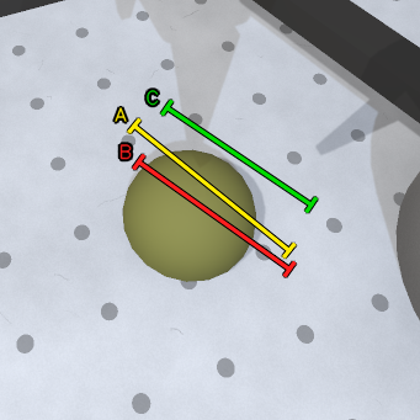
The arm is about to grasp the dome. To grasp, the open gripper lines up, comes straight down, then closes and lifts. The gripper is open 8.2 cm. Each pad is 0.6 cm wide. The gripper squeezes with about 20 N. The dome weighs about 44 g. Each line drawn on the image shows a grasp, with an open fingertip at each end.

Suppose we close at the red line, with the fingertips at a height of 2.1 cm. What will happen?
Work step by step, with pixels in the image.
Open fingertips: [138, 161] and [289, 269]
Way in: clear.
The fingers overlap it by 1.2 cm from their tips.
They meet a corner or a slope.
That's too steep for friction to hold.
Answer: It slips out of the fingers as they lift.
